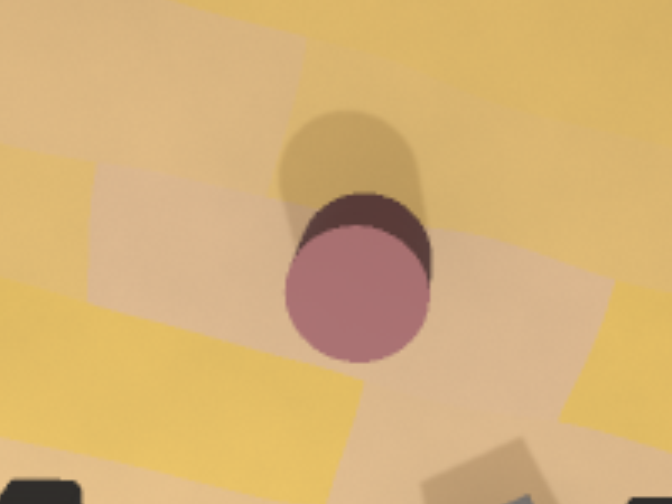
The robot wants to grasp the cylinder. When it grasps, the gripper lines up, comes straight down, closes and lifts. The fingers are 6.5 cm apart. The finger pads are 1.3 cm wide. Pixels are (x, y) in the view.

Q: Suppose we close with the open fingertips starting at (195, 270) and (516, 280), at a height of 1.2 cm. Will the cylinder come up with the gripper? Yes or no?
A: Yes
